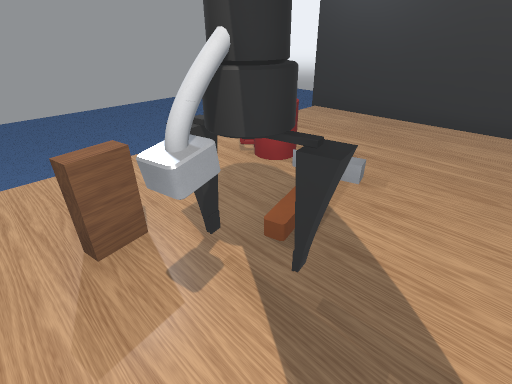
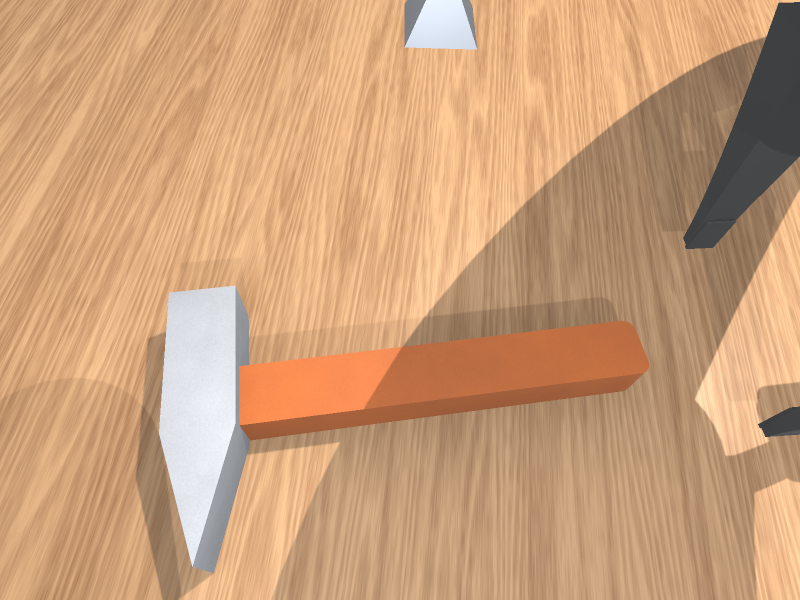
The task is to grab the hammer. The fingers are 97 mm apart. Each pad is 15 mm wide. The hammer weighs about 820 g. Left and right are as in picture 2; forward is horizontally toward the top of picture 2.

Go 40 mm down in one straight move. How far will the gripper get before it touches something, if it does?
About 24 mm
